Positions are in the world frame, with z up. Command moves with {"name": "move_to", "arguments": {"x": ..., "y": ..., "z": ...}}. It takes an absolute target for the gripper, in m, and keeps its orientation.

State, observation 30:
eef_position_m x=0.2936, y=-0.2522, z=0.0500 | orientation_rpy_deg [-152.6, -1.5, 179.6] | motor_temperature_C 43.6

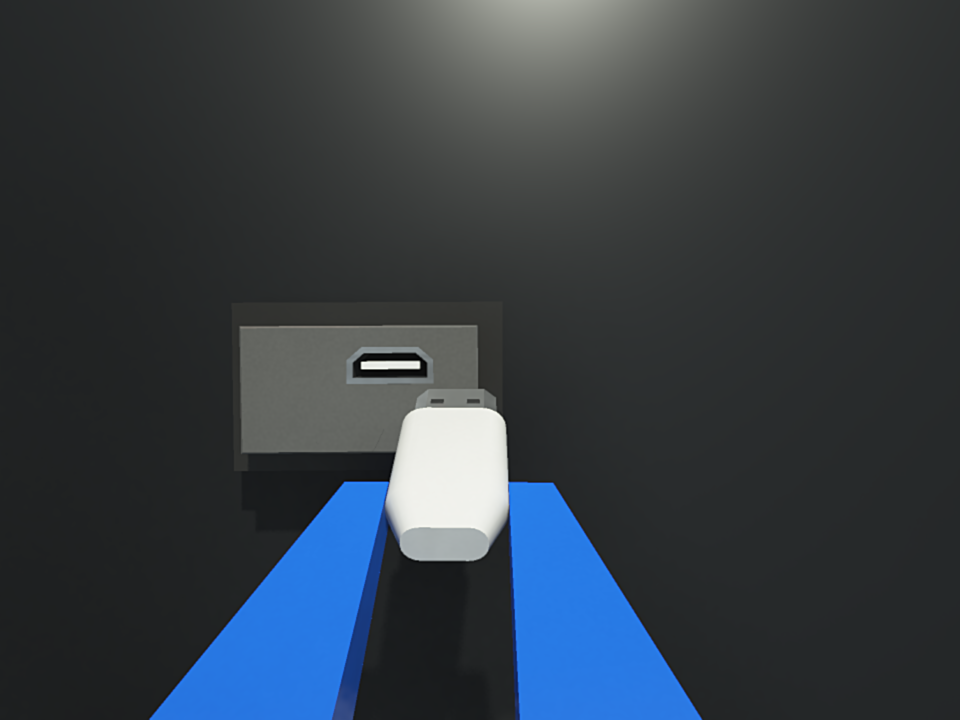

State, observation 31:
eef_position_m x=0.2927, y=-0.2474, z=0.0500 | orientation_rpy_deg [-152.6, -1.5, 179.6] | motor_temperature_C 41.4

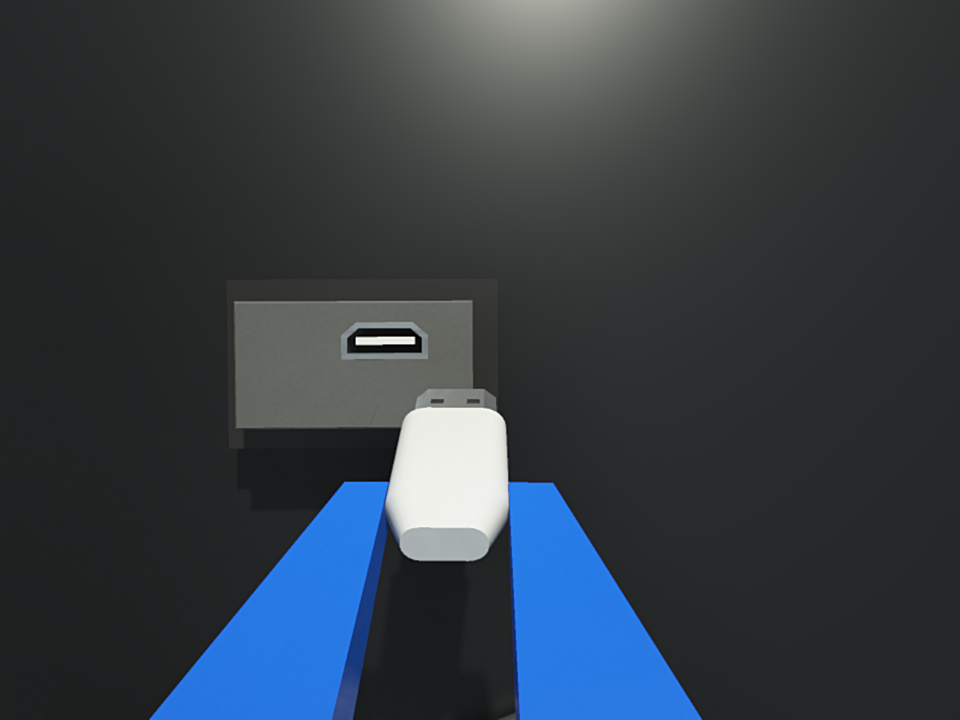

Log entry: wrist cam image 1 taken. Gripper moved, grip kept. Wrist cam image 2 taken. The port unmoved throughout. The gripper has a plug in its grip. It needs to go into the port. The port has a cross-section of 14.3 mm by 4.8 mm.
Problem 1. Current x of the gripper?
0.2927 m
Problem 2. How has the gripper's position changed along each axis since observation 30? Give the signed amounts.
x=-0.0009, y=0.0048, z=0.0000
